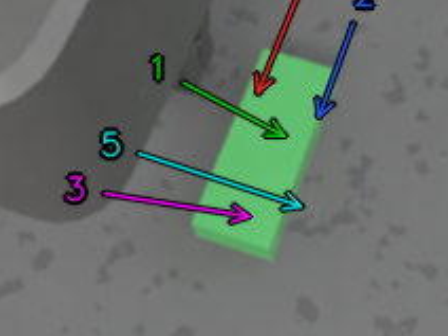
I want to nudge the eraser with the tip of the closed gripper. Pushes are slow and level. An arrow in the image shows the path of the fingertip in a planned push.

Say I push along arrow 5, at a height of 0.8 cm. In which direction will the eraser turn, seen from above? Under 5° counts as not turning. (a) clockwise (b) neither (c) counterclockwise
c

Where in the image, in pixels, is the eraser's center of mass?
(268, 151)

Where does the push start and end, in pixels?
From (138, 153) to (301, 206)
